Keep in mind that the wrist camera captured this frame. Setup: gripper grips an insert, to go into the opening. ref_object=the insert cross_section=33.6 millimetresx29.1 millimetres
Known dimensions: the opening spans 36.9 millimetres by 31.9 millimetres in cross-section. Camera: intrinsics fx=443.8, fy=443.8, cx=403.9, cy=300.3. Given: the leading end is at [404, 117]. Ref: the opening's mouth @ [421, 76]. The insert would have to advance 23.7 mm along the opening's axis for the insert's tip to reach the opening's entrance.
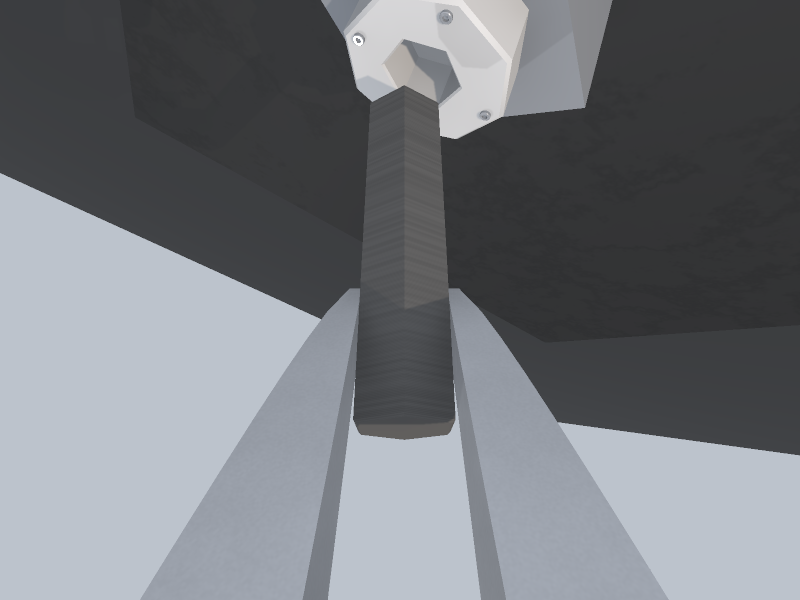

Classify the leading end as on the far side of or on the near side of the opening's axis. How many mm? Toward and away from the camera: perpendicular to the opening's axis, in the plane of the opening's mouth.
far side, 1 mm
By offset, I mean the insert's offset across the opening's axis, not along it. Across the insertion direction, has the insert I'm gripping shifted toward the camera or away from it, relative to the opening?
It has shifted away from the camera.
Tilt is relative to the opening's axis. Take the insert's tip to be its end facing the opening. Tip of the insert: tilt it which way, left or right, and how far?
15° to the right
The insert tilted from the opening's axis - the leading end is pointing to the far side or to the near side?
far side
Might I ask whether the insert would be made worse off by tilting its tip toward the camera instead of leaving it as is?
No
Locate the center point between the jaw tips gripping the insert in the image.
[404, 299]
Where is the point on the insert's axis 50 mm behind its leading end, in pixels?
[404, 204]
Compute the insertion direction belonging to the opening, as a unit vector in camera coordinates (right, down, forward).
[0.32, -0.90, 0.31]
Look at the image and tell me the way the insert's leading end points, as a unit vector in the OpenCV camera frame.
[0.00, -0.88, 0.48]
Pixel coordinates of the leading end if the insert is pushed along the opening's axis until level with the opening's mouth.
[420, 78]
